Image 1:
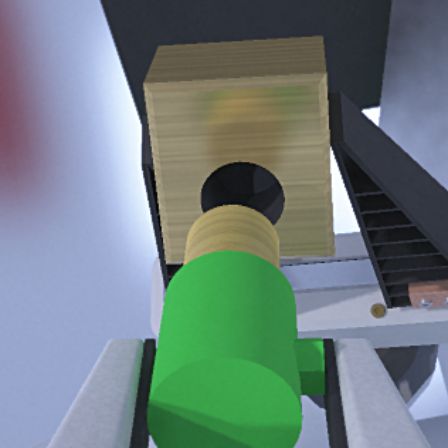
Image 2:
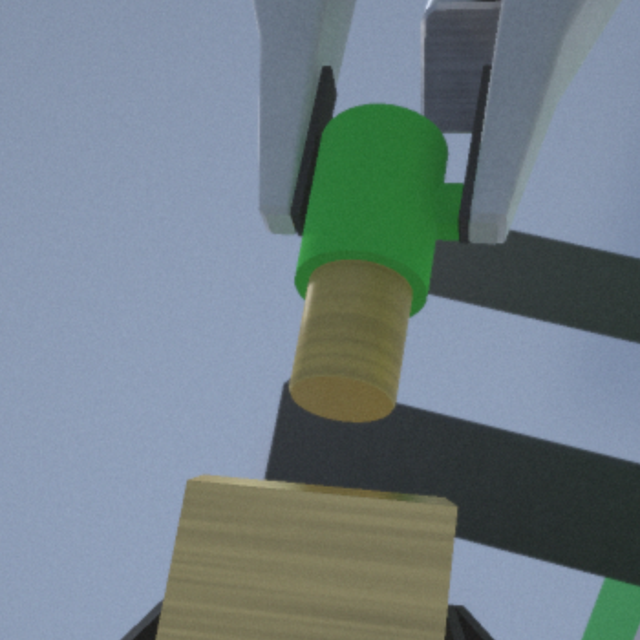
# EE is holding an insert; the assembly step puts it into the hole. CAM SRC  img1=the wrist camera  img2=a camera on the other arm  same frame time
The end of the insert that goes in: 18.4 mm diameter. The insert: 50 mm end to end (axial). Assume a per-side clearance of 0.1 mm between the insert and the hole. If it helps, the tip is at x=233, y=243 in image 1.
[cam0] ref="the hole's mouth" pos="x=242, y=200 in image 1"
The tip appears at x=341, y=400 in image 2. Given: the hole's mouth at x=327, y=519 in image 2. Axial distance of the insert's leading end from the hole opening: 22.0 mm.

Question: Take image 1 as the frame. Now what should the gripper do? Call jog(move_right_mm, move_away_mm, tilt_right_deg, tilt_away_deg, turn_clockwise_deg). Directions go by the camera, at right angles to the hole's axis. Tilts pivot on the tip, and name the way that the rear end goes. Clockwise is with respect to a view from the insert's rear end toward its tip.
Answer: jog(1.0, 1.7, -2, -2, 0)
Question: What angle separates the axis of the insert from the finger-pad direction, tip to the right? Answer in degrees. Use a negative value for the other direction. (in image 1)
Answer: 1
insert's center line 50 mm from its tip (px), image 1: x=224, y=420
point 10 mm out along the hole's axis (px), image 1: x=240, y=222
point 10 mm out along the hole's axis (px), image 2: x=335, y=461
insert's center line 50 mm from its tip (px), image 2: x=383, y=151
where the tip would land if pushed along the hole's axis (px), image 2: x=323, y=522
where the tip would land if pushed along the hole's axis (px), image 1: x=238, y=192
